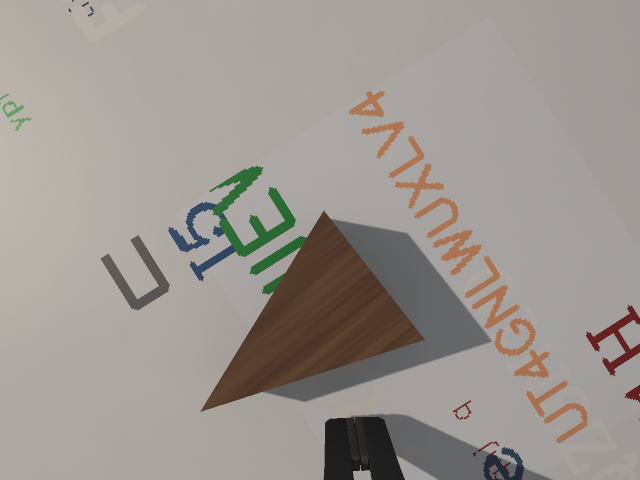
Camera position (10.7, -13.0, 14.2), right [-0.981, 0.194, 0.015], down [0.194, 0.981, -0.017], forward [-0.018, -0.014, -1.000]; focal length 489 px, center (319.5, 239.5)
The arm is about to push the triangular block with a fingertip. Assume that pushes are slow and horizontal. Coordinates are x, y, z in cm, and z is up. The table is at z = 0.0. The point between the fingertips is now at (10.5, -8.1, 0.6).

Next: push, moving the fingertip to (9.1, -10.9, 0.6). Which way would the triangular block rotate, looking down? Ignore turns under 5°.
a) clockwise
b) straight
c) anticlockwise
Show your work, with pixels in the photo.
The push goes from (354, 422) to (384, 314).
In the photo, it goes mostly up.
The center of mass is at (316, 313).
The push's line passes right of the center of mass.
Pushing up, right of the center of mass, turns it counterclockwise.
Answer: c

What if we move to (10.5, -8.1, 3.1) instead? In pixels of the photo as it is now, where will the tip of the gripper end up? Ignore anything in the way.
(363, 462)
